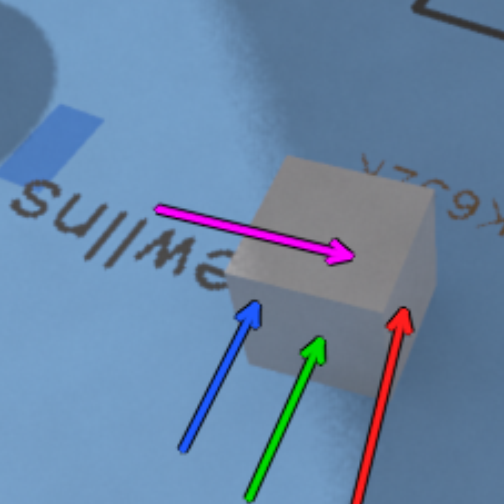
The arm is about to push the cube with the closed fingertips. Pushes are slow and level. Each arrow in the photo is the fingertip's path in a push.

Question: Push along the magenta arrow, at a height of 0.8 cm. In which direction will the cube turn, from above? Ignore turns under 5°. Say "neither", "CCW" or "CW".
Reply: CW

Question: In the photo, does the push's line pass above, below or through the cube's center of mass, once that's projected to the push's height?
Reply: Above it

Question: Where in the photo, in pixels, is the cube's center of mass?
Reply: (338, 279)
